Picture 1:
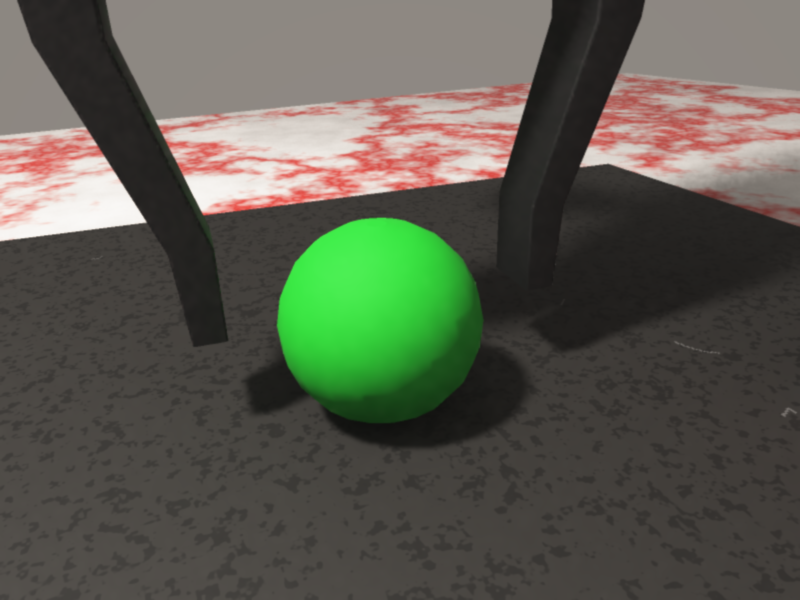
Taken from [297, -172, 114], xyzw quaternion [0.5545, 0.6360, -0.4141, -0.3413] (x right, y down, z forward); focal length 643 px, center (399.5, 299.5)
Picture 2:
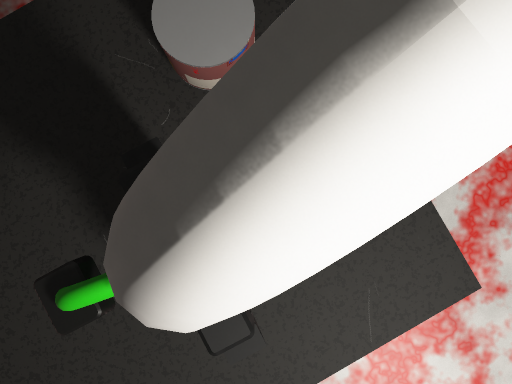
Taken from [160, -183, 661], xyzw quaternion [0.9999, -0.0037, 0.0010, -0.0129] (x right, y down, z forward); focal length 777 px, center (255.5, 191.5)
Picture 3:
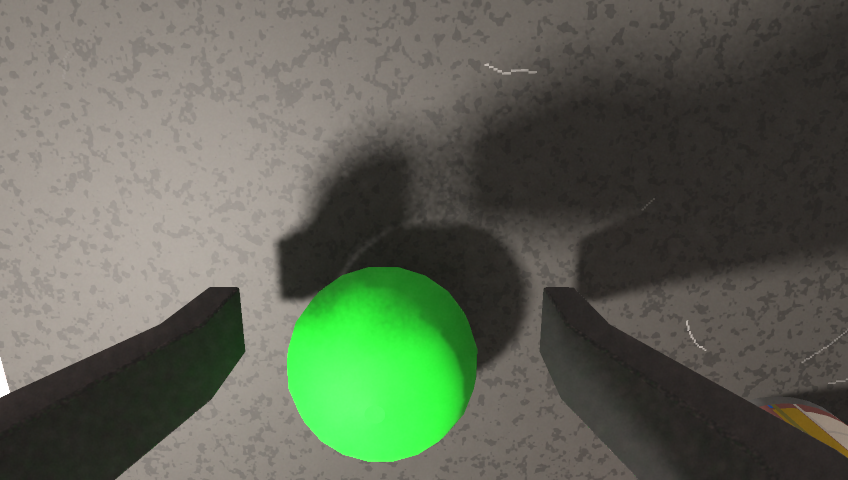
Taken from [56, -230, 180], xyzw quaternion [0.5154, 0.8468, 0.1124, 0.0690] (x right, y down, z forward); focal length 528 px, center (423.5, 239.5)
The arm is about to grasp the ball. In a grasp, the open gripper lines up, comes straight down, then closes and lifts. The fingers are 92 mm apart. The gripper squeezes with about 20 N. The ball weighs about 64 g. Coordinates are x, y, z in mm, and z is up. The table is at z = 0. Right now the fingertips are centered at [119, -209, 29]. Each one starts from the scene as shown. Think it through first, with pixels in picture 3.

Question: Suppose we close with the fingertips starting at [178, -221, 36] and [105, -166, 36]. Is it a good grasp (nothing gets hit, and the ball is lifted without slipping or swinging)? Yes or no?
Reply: Open fingertips: [273, 464] and [540, 350]
Their height above the table: 36 mm
Way in: clear.
The fingers overlap it by 23 mm from their tips.
Width at the pads: 55 mm
Once gripped, the pads press on it about 15° from head-on.
Weight: about 64 g
Center of mass: [383, 360], 15 mm horizontally from the middle of where it's gripped
The pads can hold that.
Answer: Yes

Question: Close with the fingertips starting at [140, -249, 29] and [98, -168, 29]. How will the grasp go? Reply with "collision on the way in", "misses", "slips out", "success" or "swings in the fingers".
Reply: Open fingertips: [242, 320] and [541, 320]
Their height above the table: 29 mm
Way in: clear.
The fingers overlap it by 29 mm from their tips.
Width at the pads: 58 mm
Once gripped, the pads press on it head-on.
Weight: about 64 g
Center of mass: [383, 360], 14 mm horizontally from the middle of where it's gripped
The pads can hold that.
Answer: success

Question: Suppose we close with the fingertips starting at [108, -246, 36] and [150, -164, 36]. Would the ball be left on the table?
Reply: Open fingertips: [289, 241] and [473, 466]
Their height above the table: 36 mm
Way in: clear.
The fingers overlap it by 23 mm from their tips.
Width at the pads: 56 mm
Once gripped, the pads press on it about 10° from head-on.
Weight: about 64 g
Center of mass: [383, 360], 4 mm horizontally from the middle of where it's gripped
The pads can hold that.
Answer: No

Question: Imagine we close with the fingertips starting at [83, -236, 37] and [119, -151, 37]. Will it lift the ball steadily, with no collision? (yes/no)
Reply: Open fingertips: [359, 178] and [557, 408]
Their height above the table: 37 mm
Way in: clear.
The fingers overlap it by 11 mm from their tips.
They only catch its edge, so the first finger pushes it aside.
Answer: no

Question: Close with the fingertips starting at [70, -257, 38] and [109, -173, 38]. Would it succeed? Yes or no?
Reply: Open fingertips: [309, 97] and [513, 352]
Their height above the table: 38 mm
Way in: clear.
The fingers overlap it by 8 mm from their tips.
They only catch its edge, so the first finger pushes it aside.
Answer: No
